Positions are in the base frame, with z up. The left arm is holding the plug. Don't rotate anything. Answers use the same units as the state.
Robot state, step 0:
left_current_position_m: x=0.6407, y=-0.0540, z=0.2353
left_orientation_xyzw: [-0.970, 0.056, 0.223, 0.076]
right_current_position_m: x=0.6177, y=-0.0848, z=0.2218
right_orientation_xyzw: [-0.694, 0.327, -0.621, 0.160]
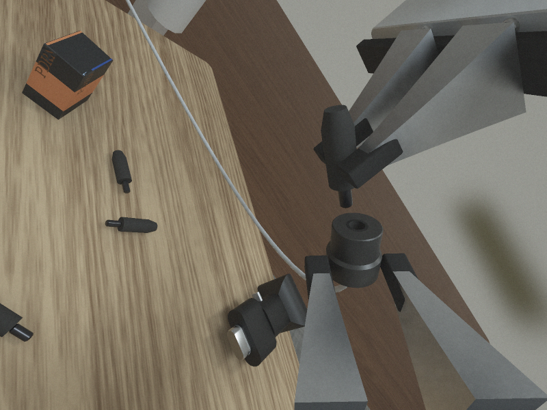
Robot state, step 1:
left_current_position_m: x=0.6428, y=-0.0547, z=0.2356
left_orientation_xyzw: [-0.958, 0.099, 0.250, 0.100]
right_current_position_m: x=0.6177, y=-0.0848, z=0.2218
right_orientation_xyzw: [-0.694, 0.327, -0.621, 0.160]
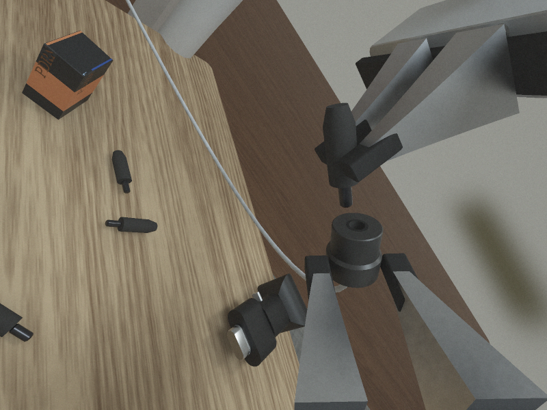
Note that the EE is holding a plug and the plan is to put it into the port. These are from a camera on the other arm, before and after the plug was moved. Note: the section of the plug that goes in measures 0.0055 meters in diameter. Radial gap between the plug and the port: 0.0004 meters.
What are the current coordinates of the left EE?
x=0.6428, y=-0.0547, z=0.2356
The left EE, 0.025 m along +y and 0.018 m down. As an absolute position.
x=0.6428, y=-0.0297, z=0.2176
